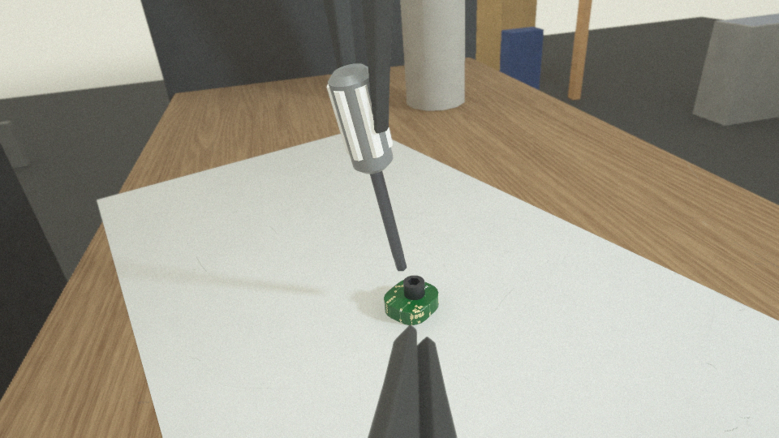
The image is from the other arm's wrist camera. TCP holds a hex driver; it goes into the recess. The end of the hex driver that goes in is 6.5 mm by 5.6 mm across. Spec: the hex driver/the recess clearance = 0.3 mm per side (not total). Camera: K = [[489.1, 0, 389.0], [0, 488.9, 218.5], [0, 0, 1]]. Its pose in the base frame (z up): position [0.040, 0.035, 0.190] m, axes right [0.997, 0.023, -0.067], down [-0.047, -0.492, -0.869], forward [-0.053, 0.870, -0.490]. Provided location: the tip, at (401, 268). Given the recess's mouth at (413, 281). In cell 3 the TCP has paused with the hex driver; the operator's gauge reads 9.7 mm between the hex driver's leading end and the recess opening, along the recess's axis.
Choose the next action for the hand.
Swing the hex driver's top 8° to the right and 8° away from the viewer, pivoting on its tip. Move the hex driver 0.007 m to the right. Then push it straight in.
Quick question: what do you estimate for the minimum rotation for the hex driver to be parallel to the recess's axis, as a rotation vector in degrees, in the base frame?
[-8, 8, 0]
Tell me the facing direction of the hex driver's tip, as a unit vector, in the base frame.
[0.14, 0.13, -0.98]
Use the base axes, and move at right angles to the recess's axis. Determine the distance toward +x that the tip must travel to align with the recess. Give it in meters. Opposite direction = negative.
0.007
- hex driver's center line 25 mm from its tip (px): (392, 235)
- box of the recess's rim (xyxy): [407, 278, 419, 284]
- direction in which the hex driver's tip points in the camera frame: [0.21, 0.78, 0.59]
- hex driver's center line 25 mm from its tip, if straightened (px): (399, 230)
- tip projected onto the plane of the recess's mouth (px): (402, 282)
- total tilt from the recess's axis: 11°
